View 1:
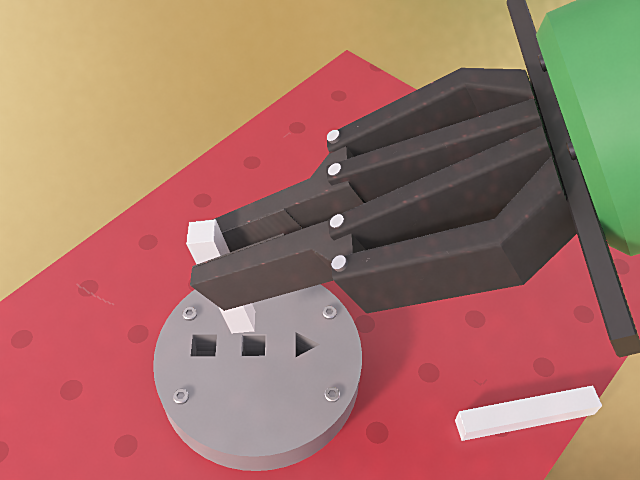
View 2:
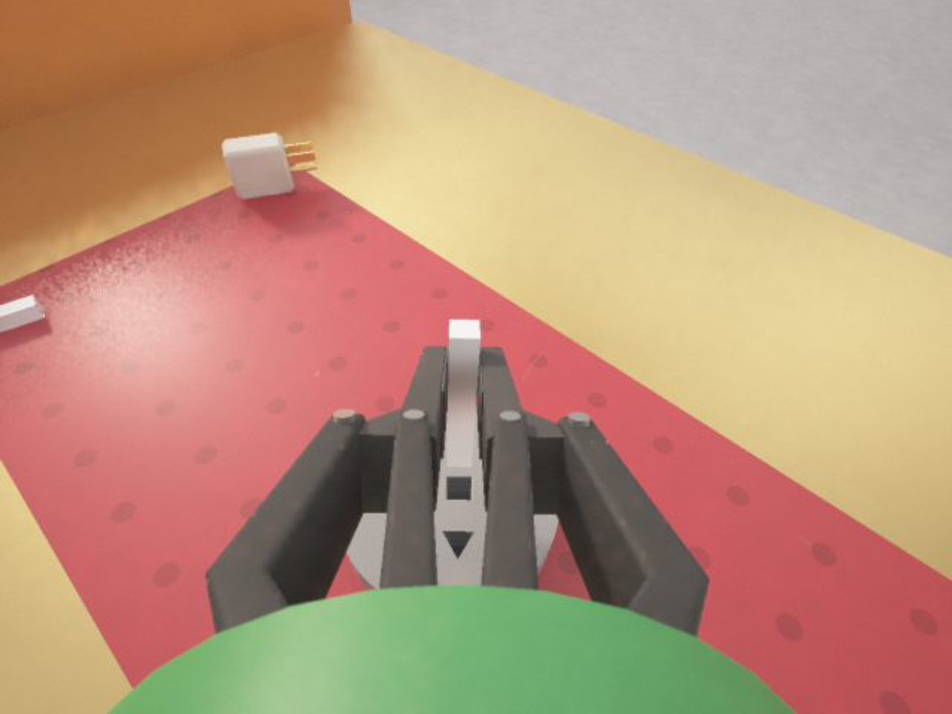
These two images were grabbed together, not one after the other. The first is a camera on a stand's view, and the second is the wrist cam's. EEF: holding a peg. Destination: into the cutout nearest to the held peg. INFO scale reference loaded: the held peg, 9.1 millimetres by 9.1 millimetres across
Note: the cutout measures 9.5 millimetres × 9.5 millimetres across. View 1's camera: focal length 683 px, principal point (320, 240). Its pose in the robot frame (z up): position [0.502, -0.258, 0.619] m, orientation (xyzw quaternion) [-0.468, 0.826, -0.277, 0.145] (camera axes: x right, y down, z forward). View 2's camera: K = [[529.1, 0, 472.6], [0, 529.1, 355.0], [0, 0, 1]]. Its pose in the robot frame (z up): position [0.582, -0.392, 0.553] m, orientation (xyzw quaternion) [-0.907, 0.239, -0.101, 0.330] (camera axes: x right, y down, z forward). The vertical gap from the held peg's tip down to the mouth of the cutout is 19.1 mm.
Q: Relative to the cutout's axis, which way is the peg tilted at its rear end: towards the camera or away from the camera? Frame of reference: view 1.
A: Away
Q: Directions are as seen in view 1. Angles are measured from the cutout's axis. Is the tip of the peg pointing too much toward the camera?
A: Yes
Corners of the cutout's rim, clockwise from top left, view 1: (242, 335), (265, 334), (264, 355), (241, 355)
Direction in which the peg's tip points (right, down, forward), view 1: [0.15, 0.60, 0.79]
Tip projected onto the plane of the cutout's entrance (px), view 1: (247, 345)
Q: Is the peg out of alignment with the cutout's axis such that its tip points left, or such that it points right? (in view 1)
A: Right
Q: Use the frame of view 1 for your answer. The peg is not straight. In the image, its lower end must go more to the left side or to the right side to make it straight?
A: left
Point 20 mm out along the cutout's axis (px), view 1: (250, 321)
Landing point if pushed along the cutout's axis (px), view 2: (459, 481)
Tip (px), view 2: (459, 457)
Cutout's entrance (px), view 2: (459, 488)
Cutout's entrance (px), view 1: (253, 344)
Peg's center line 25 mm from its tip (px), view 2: (461, 409)
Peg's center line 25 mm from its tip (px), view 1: (227, 288)
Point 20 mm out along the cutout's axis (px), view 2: (459, 463)
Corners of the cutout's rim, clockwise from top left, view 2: (447, 476), (471, 477), (471, 499), (446, 499)
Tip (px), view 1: (243, 322)
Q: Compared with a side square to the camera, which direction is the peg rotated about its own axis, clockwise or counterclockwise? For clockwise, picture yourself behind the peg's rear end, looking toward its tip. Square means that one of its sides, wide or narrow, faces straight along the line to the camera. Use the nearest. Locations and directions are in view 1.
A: Clockwise
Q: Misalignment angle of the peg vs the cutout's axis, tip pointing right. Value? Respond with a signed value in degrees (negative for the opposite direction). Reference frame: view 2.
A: -1
